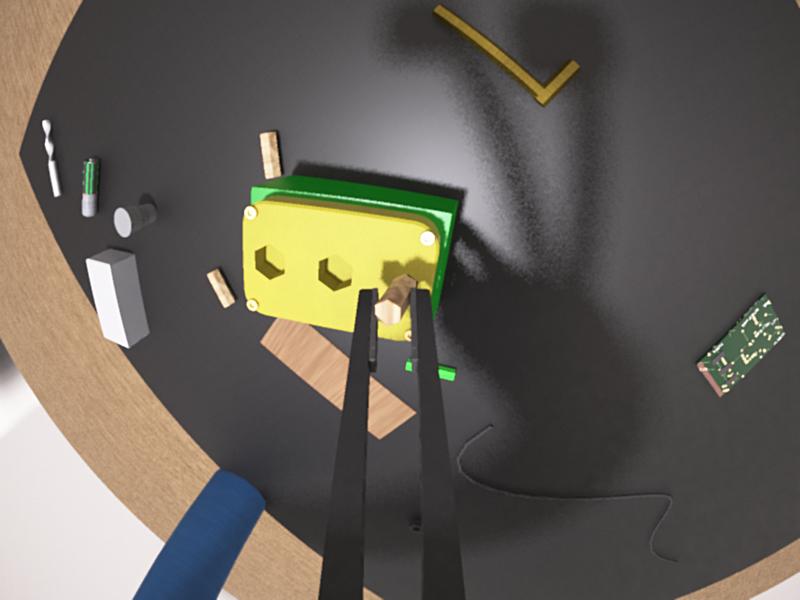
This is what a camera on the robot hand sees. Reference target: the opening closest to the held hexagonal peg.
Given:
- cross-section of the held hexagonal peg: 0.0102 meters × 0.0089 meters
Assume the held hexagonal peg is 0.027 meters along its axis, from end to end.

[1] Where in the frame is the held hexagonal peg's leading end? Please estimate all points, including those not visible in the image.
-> [405, 285]
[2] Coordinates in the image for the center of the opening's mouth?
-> [406, 285]
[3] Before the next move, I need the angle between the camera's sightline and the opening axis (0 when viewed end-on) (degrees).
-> 23.6 degrees
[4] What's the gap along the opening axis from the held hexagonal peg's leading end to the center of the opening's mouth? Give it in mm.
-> 7.4 mm
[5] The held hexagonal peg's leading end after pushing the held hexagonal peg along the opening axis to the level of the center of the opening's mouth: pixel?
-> [407, 278]
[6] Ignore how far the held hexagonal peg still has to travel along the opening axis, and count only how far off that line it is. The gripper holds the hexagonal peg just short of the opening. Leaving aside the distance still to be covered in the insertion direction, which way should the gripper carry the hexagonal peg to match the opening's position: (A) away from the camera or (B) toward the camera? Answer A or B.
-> A
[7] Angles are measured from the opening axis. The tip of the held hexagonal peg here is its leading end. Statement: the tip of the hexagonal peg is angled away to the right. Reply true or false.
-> true
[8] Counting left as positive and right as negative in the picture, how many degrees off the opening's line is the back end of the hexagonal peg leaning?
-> 6.4°
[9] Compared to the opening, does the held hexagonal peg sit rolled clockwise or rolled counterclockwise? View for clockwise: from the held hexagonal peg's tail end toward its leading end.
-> Counterclockwise
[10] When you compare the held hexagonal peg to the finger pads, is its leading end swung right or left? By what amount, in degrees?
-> Right, 13.5 degrees
